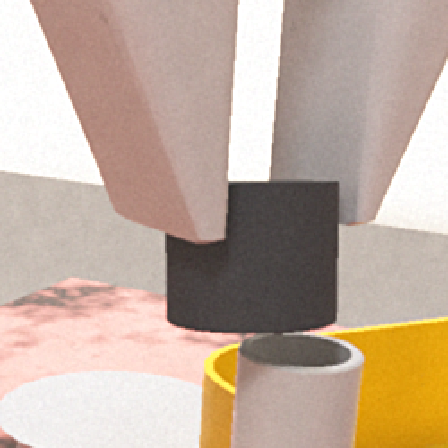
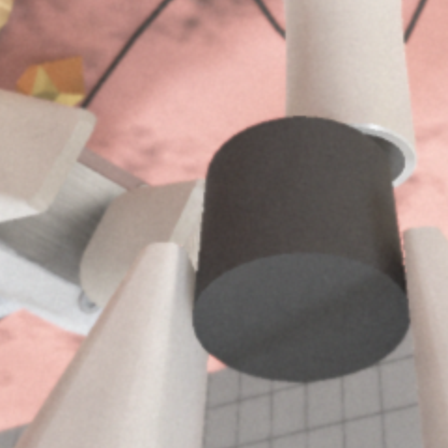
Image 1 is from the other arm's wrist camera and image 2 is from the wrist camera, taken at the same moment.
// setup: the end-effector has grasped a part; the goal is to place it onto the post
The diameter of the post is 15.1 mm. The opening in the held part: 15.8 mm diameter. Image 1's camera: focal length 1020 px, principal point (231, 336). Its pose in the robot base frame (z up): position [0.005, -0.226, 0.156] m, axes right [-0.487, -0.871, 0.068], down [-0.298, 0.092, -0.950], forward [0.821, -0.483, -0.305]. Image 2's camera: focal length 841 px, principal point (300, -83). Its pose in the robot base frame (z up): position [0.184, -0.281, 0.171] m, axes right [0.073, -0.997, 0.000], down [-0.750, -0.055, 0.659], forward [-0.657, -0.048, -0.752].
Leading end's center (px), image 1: (251, 320)
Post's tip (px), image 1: (301, 349)
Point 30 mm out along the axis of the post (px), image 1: (325, 95)
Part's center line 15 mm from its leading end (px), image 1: (251, 192)
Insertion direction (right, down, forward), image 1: [-0.07, 0.95, 0.30]
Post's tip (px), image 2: (350, 164)
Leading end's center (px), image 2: (298, 180)
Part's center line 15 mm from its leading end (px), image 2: (301, 309)
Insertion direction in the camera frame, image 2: [0.00, -0.66, 0.75]
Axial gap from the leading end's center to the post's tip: 3.6 mm
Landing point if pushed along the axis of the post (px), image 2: (298, 152)
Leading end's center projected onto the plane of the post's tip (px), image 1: (249, 349)
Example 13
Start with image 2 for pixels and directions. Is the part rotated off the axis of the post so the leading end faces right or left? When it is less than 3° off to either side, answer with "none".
none
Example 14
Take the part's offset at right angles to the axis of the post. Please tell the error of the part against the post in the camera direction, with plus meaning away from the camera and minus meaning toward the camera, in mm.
-2.7 mm
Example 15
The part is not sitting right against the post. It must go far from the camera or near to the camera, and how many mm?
Far from the camera, by 2.7 mm.
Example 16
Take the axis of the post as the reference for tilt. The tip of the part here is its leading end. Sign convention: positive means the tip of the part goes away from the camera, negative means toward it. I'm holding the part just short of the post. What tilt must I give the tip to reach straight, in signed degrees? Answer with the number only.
-9
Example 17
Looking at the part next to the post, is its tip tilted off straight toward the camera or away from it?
Its tip is tilted off away from the camera.
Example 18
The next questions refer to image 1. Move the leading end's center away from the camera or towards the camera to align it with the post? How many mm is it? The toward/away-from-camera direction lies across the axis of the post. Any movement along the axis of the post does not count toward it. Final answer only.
Away, 1.6 mm
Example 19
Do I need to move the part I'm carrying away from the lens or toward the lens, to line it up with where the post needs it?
I need to move it away from the lens.
